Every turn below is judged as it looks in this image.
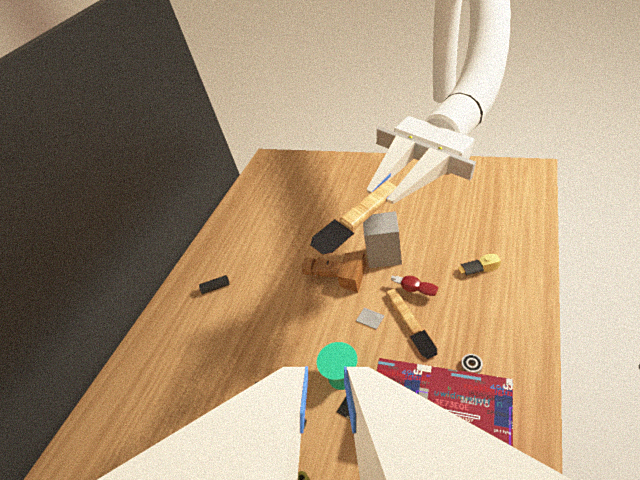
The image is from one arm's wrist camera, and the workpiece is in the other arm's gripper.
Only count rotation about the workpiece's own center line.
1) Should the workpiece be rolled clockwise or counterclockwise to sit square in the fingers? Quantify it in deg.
Counterclockwise, 11°

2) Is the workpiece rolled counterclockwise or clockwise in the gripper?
Clockwise
